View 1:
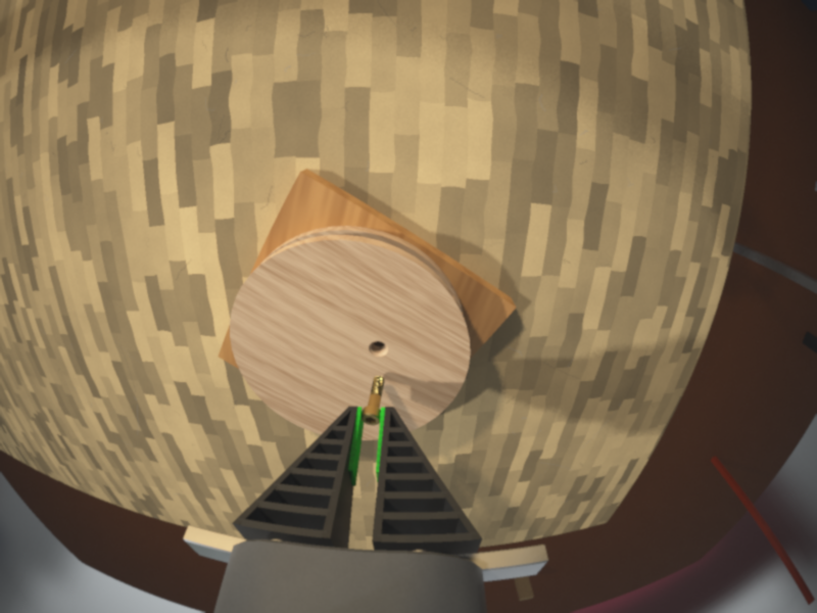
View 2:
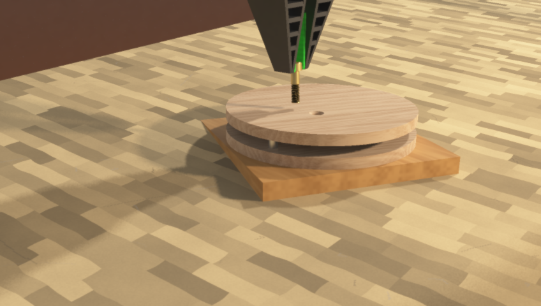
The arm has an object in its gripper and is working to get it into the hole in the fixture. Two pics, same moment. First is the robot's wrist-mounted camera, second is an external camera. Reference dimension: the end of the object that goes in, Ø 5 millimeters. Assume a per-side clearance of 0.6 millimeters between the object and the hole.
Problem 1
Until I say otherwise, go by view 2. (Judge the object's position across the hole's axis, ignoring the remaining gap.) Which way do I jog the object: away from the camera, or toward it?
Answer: toward
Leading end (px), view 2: (295, 102)
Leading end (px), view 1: (379, 379)
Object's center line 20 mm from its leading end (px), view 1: (371, 416)
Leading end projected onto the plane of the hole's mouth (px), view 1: (379, 374)
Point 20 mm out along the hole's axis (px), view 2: (317, 76)
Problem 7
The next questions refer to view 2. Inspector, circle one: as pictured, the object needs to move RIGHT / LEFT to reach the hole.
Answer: Right
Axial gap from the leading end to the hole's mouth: 3 mm
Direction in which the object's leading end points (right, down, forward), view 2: [0.03, 0.98, 0.19]
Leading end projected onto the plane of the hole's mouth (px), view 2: (295, 108)
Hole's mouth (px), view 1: (378, 348)
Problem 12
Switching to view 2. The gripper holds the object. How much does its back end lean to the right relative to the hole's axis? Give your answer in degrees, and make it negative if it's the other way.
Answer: -3
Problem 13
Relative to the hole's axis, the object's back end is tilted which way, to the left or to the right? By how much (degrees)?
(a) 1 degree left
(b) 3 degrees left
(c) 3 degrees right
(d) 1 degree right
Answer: b
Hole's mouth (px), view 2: (316, 113)
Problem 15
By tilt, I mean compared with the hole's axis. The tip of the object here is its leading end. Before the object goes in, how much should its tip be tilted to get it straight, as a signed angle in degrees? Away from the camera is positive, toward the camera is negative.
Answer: +8°
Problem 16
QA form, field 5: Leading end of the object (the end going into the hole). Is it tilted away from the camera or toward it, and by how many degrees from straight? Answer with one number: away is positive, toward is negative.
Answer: -8°
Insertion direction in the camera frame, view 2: [-0.01, 0.94, 0.33]
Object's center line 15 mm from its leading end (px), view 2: (294, 75)
